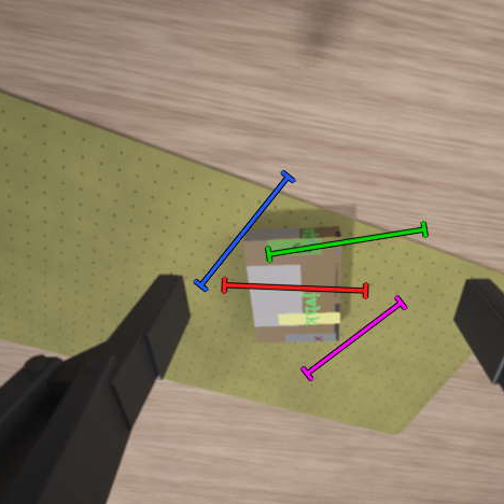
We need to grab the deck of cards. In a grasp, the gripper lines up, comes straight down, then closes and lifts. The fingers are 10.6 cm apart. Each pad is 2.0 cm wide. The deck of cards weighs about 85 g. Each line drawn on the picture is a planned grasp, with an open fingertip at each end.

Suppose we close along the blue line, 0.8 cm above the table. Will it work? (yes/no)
no
